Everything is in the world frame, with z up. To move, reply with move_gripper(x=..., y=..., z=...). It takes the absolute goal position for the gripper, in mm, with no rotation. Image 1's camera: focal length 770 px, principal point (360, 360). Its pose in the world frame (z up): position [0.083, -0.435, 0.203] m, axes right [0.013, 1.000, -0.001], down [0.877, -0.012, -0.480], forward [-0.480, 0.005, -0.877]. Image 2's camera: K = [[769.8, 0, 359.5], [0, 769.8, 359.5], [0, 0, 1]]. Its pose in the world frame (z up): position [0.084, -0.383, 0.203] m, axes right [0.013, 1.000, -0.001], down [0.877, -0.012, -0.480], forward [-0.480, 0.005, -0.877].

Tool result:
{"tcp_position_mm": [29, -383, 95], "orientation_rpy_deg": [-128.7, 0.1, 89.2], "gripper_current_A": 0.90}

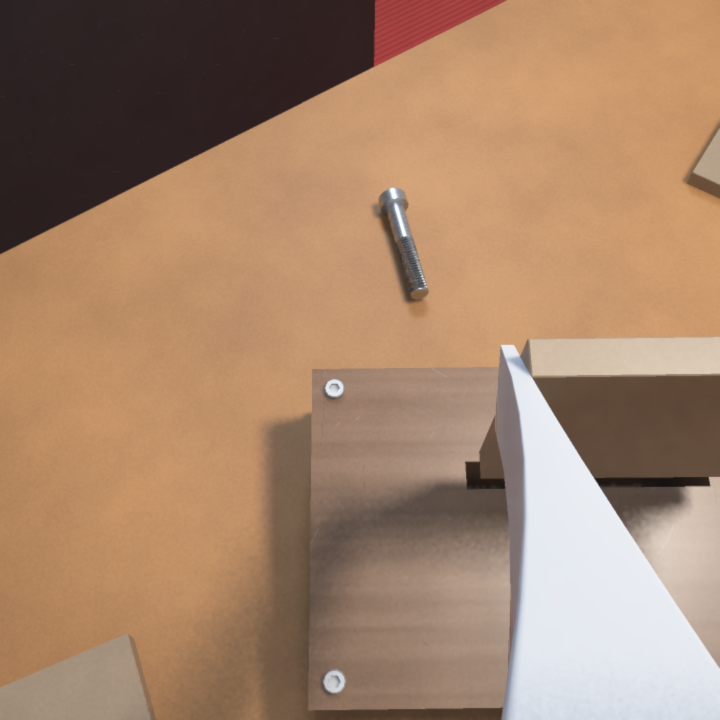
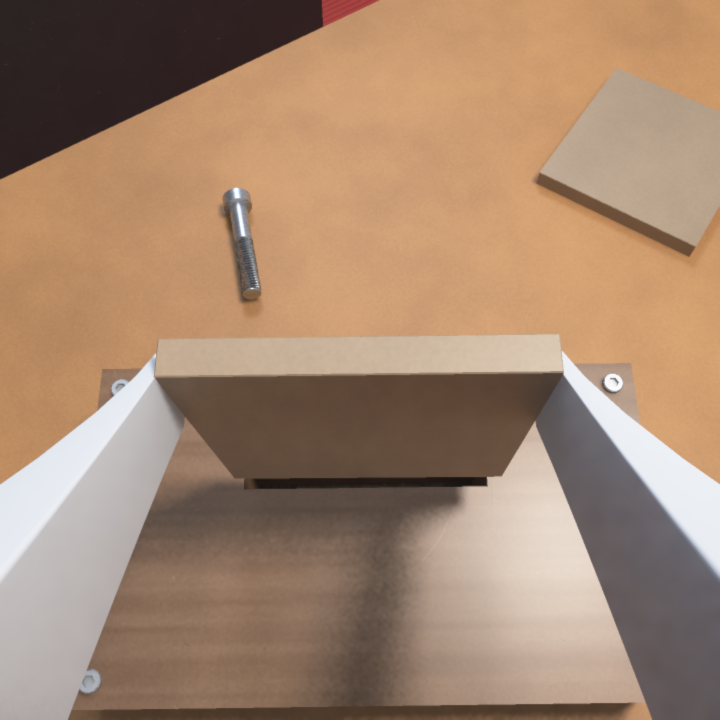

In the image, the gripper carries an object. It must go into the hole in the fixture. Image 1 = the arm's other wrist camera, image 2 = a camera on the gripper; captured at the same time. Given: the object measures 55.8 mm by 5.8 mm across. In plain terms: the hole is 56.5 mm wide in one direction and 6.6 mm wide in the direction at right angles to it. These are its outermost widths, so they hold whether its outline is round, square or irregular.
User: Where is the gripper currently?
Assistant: [29, -383, 95]

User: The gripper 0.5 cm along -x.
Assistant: move_gripper(x=24, y=-383, z=95)
